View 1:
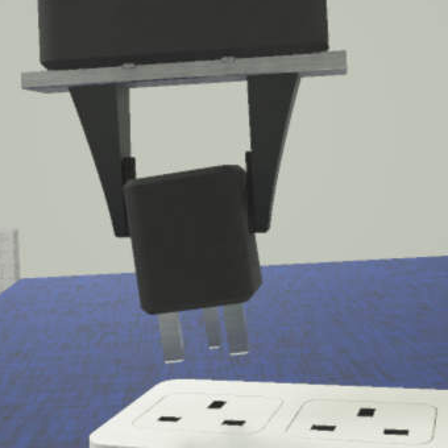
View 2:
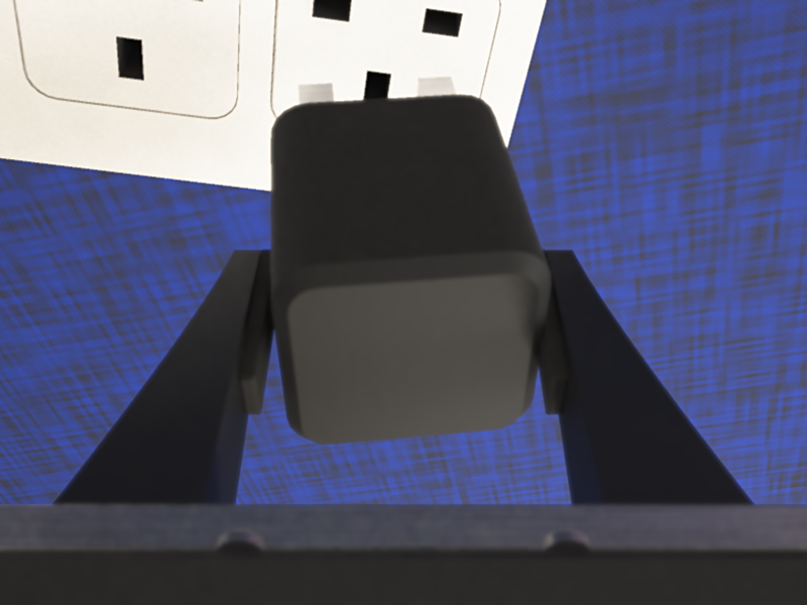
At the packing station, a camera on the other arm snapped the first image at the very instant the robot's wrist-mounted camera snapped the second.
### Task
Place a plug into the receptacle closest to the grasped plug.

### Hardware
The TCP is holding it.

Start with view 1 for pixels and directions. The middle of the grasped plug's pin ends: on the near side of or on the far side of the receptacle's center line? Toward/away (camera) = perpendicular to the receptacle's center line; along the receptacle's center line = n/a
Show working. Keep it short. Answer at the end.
View 1: tip at (212, 350), receptacle at (210, 411)
View 2: tip at (376, 132), receptacle at (381, 59)
Let g be the gap along the axis, d the offset away from view 1's camera, and s the offset to the right in view 1
s ≈ 1.8 mm
In view 1 it looks 19.6 mm out along the axis: 0.96 g + 0.3 d = 19.6
In view 2 it looks 13.7 mm out along the axis: 0.45 g + 0.87 d + 0.21 s = 13.7
Solving: g = 18.6 mm, d = 5.7 mm
Answer: far side
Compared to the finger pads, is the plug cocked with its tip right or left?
right
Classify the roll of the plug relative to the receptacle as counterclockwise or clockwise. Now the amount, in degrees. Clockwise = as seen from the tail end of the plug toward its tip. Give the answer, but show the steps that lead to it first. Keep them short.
Across its tip, its midline runs from (172, 355) to (253, 345)
Matched to the receptacle, that would run from (174, 354) to (252, 347)
So it's rolled about 8° counterclockwise
Answer: counterclockwise, 8 degrees
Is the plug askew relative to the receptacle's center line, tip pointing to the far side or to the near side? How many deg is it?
near side, 2 degrees
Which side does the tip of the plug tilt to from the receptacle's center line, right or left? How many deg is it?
right, 6 degrees
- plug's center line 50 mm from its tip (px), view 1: (190, 205)
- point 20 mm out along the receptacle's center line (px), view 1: (207, 351)
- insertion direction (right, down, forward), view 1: [0.05, 1.00, -0.03]
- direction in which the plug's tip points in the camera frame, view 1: [0.15, 0.99, -0.07]
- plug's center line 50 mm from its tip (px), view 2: (405, 310)
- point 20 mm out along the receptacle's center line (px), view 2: (379, 109)
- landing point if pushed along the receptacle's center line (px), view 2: (378, 84)
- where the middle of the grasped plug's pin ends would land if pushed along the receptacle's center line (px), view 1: (215, 406)
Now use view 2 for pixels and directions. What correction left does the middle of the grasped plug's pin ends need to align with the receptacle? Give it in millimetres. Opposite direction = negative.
-0.4
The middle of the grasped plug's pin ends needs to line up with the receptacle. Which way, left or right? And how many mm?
right, 0.4 mm
